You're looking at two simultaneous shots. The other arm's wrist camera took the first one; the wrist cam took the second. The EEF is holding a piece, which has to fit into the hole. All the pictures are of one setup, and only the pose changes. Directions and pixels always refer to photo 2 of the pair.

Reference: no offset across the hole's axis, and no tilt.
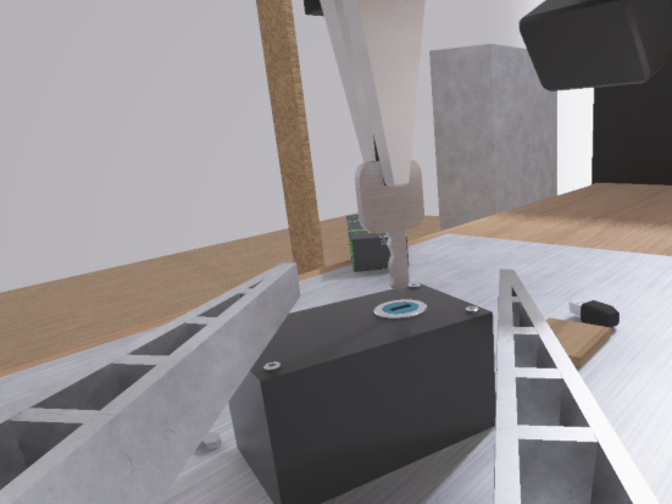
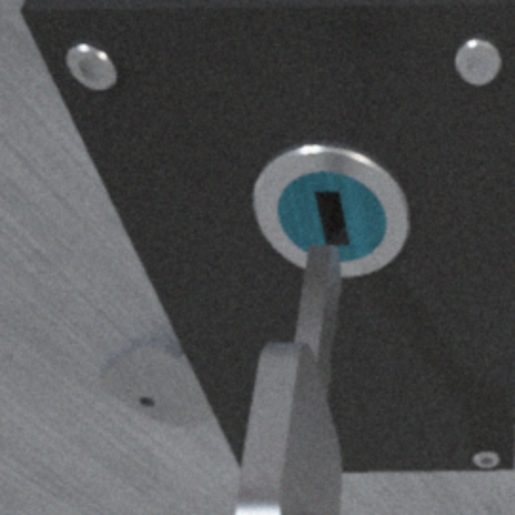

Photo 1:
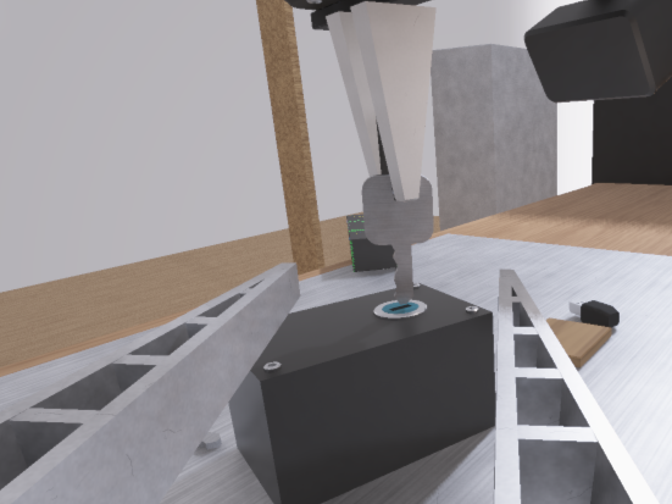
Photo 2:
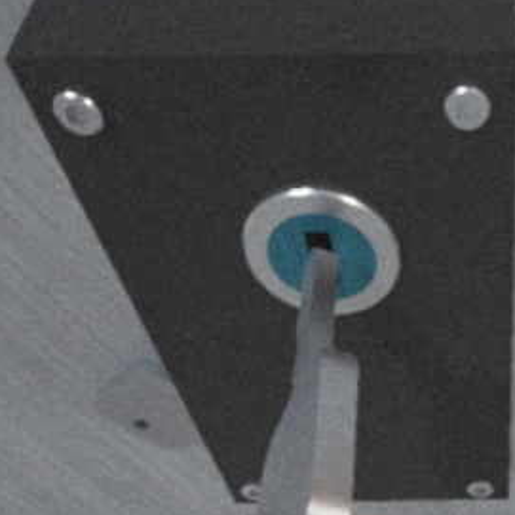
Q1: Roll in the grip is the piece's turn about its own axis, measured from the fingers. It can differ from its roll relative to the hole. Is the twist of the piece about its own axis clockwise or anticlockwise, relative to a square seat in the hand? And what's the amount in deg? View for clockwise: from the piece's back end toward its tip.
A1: 27.6° clockwise
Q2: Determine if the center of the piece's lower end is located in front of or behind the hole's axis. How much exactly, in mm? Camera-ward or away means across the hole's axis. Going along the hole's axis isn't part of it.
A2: 1.3 mm in front
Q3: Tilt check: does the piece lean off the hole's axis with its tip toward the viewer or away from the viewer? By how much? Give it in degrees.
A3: 1.3° away
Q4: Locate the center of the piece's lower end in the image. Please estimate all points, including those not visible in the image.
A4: (319, 259)

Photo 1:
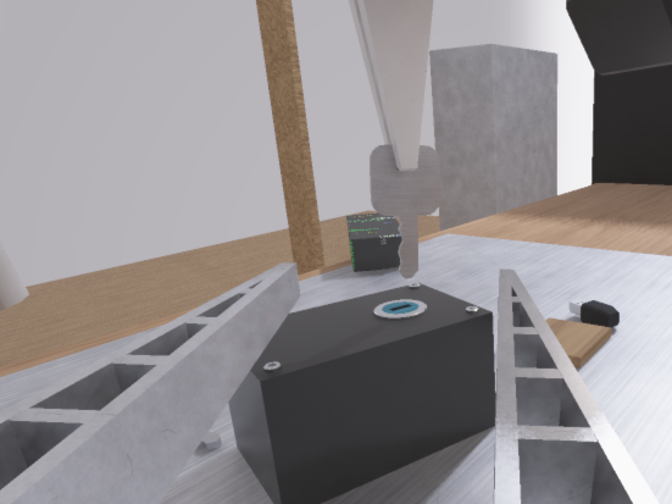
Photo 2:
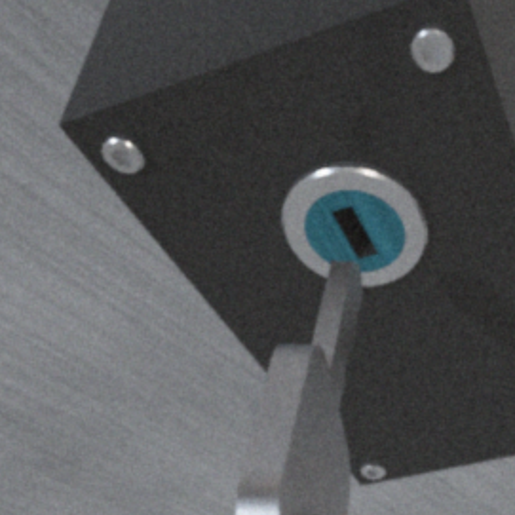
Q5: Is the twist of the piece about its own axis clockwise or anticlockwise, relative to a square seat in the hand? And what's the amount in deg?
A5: 0.1° clockwise
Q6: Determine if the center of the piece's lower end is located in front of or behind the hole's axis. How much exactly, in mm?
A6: 3.5 mm in front
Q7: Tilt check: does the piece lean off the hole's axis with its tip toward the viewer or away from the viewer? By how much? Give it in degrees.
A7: 3.2° away
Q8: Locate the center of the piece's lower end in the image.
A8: (350, 272)
